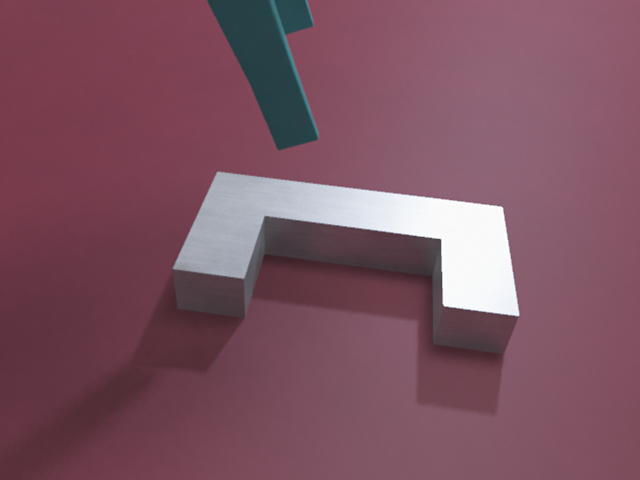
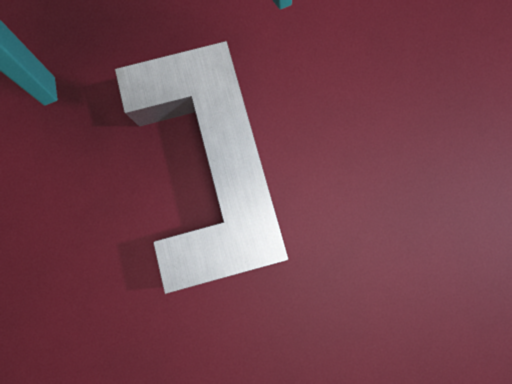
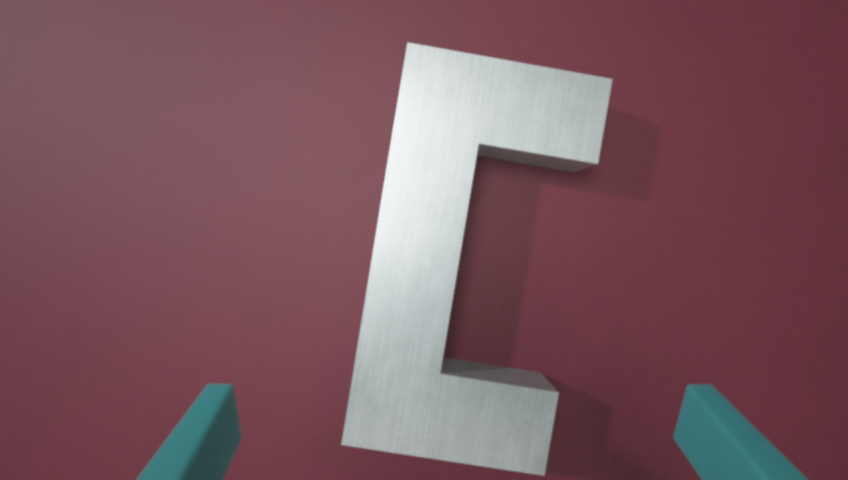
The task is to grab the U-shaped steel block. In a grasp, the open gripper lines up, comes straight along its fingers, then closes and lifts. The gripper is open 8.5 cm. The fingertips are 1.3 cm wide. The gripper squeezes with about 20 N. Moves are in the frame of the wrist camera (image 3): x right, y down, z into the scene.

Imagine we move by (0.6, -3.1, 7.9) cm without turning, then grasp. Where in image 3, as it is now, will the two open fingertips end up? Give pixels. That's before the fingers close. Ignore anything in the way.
(343, 245) and (579, 248)

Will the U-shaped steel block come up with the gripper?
Yes

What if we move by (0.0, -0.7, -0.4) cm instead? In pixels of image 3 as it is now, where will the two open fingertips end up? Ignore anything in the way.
(229, 380) and (690, 381)

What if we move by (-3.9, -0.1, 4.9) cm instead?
(169, 348) and (459, 349)

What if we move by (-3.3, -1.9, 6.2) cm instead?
(211, 284) and (477, 286)
